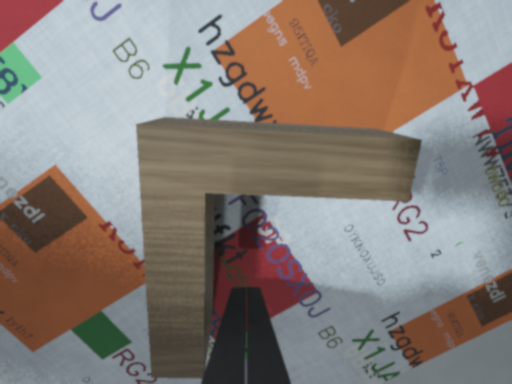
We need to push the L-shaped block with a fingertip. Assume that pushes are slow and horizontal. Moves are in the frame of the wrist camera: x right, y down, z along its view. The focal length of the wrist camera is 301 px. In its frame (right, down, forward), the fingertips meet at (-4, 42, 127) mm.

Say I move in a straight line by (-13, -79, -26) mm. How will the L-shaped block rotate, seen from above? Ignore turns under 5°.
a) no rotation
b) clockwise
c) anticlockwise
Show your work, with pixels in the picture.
The push goes from (246, 292) to (205, 82).
In the picture, it goes mostly up.
The center of mass is at (229, 212). Projected to the push's height, it's at (230, 207).
The push's line passes through the center of mass.
Pushing up, through the center of mass, slides it with almost no turn.
Answer: a

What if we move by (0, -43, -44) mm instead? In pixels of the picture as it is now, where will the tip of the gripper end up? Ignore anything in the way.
(240, 187)
